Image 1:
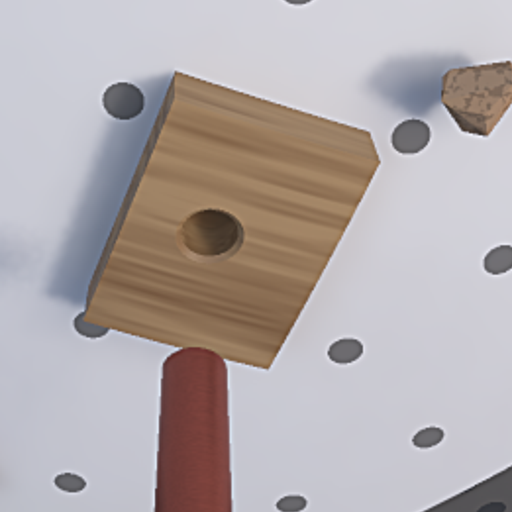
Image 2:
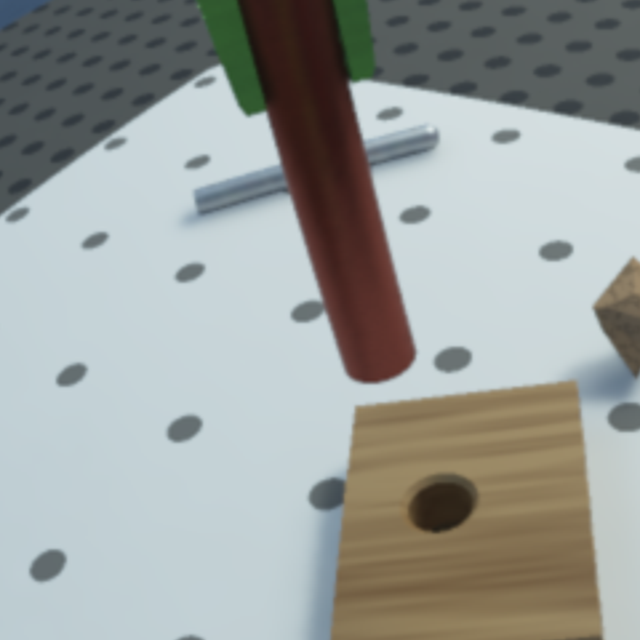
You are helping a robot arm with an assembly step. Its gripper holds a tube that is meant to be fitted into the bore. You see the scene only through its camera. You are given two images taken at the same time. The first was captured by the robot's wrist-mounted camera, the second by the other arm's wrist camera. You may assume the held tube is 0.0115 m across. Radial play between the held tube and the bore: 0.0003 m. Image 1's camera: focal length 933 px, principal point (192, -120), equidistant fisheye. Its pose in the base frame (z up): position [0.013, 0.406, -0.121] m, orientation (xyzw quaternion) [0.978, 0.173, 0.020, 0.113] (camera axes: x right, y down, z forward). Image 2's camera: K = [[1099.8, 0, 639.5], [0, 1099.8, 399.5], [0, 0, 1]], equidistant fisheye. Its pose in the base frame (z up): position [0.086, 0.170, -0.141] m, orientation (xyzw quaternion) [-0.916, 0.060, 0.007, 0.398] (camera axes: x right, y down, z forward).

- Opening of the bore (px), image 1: (209, 236)
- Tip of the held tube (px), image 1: (194, 370)
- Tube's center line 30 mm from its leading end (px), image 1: (193, 497)
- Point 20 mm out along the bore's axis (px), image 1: (211, 295)
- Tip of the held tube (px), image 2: (380, 358)
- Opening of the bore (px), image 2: (439, 502)
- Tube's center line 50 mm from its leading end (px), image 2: (297, 55)
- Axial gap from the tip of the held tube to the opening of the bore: 37.6 mm
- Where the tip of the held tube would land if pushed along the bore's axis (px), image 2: (428, 522)
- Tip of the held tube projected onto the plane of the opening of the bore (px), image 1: (194, 249)
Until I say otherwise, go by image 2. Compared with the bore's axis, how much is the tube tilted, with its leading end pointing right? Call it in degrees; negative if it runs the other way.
1
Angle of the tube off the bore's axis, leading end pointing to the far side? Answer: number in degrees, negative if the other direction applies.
-1
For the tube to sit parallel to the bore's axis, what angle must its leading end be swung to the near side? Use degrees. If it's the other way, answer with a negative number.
-1
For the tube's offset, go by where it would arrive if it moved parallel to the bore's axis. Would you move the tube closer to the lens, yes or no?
No
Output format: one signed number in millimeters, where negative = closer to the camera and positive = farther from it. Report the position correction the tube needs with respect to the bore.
3.8
